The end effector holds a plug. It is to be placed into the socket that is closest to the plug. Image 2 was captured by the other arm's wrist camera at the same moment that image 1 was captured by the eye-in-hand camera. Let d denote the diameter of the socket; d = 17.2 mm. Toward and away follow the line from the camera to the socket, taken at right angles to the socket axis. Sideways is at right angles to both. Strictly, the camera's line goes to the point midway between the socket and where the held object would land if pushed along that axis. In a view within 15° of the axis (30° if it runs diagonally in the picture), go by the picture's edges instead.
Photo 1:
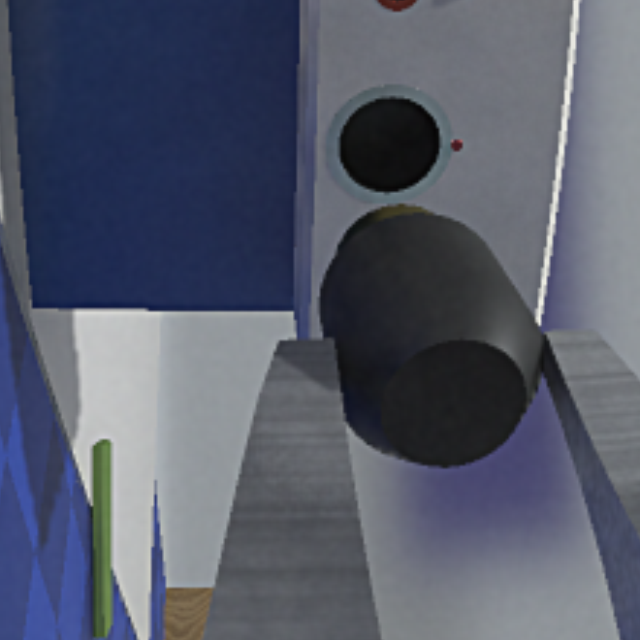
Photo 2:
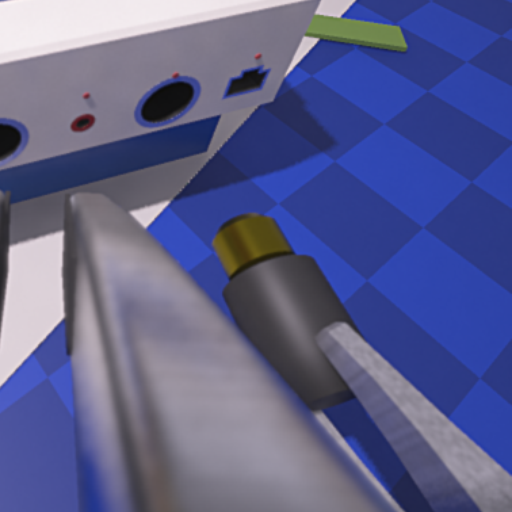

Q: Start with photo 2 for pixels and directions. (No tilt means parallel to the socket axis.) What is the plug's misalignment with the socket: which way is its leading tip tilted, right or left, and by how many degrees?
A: Right, 5 degrees

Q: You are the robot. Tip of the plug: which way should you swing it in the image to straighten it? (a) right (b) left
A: b

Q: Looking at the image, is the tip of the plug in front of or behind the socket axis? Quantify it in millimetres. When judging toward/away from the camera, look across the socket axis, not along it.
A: behind, 4.4 mm

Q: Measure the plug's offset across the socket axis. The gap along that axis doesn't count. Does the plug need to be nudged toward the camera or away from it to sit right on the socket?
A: Toward it

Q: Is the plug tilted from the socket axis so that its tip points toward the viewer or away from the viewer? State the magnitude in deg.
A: away, 3°

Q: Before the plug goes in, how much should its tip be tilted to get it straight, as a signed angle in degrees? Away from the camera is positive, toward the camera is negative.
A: -3°

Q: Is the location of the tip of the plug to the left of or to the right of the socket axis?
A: left

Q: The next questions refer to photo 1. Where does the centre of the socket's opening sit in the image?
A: (389, 145)

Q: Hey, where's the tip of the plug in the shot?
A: (394, 257)

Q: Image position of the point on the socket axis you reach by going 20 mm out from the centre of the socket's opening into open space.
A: (409, 195)

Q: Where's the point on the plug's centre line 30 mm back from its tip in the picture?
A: (437, 363)

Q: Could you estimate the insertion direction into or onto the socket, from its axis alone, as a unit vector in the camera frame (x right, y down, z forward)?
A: [0.00, -0.32, 0.95]

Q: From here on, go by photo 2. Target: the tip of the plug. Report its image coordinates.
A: (239, 225)

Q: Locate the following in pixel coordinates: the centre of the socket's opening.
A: (167, 102)

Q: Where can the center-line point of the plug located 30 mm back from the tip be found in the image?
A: (307, 352)

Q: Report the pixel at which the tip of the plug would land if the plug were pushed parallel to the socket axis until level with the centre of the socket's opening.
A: (164, 113)

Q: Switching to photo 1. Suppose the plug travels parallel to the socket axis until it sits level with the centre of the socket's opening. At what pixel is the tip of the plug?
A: (359, 146)
